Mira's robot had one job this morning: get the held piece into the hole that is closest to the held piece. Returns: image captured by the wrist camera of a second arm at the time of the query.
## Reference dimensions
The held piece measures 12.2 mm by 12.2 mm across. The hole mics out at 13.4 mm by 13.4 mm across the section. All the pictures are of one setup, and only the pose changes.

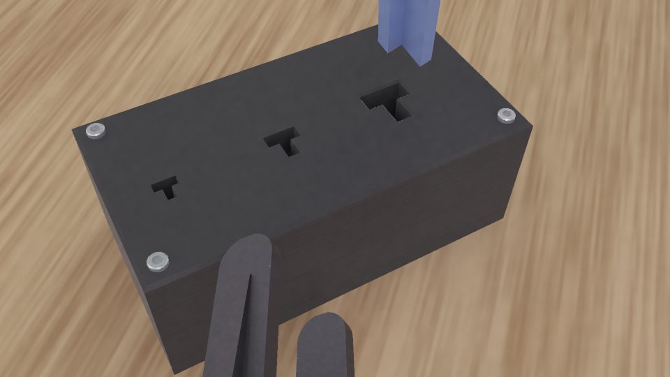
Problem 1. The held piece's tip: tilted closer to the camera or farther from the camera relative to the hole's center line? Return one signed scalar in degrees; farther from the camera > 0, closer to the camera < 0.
21

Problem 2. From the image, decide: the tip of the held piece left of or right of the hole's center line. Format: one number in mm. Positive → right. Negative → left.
3

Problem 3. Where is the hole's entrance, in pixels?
(392, 102)

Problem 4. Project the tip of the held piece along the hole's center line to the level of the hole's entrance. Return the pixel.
(403, 108)

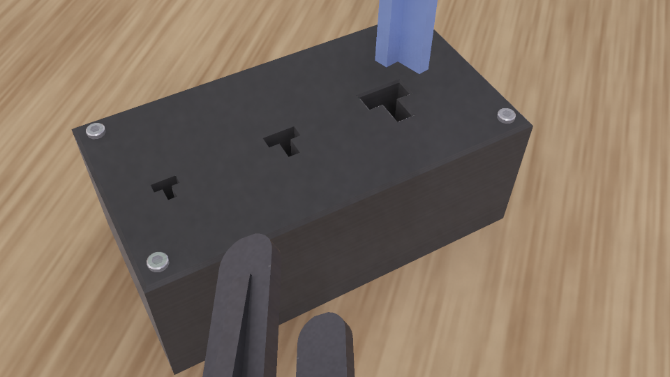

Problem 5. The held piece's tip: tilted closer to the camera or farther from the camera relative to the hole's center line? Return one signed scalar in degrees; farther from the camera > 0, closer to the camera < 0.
-7

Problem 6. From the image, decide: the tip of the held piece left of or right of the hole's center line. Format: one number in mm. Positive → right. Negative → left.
3

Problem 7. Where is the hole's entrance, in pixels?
(392, 102)

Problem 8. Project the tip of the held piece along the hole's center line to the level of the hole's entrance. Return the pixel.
(402, 98)

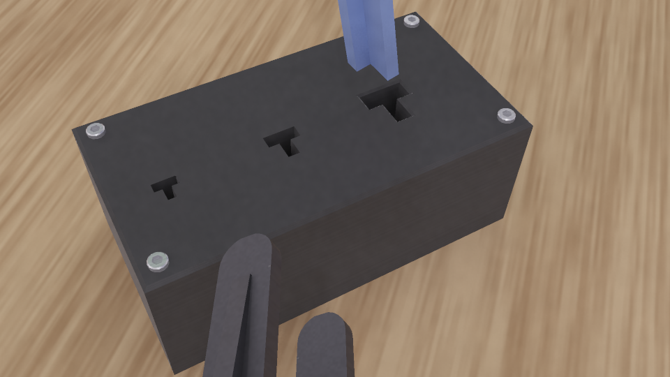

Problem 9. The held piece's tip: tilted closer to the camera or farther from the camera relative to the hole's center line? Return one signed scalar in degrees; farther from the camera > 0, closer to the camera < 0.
6

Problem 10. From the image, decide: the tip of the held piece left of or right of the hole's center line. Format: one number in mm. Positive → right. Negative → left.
-4

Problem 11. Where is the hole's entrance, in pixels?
(392, 102)

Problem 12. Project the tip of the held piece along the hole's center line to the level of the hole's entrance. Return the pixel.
(376, 107)

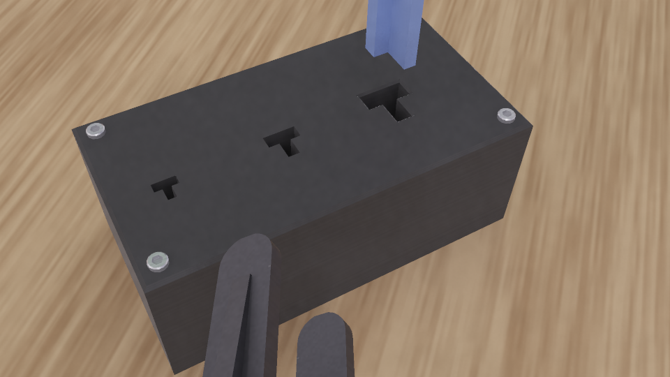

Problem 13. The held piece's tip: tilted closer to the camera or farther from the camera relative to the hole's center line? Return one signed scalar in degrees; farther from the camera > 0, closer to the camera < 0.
0

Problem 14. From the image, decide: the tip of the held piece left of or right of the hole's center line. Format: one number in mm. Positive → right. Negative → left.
0

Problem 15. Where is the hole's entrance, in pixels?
(392, 102)

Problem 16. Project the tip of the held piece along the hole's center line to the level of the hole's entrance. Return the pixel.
(392, 102)

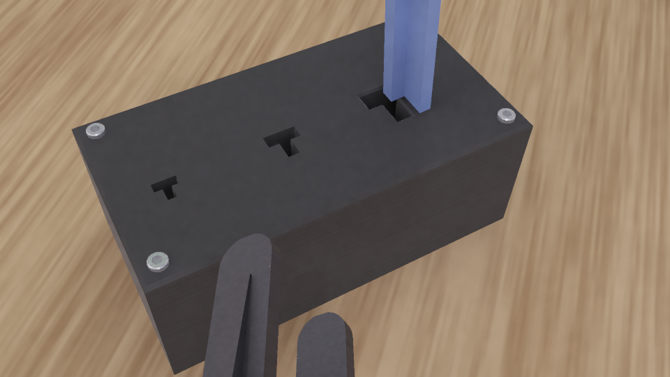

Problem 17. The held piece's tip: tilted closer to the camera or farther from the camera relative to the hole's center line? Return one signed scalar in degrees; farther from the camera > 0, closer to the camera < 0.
2

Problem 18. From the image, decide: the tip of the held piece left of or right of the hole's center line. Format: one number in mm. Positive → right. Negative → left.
6

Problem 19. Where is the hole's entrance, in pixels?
(392, 102)

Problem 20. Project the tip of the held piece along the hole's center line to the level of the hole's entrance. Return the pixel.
(412, 100)

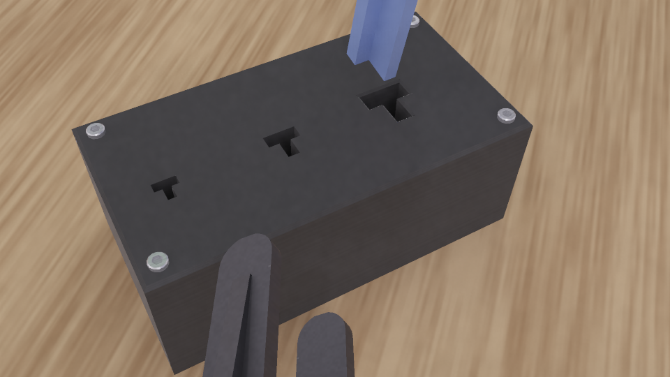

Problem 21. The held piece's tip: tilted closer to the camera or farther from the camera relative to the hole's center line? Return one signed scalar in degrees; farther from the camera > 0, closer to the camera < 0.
9

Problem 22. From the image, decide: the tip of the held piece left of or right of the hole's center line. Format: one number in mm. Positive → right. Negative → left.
-5

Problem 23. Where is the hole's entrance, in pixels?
(392, 102)

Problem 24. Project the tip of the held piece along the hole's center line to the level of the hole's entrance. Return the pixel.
(374, 103)
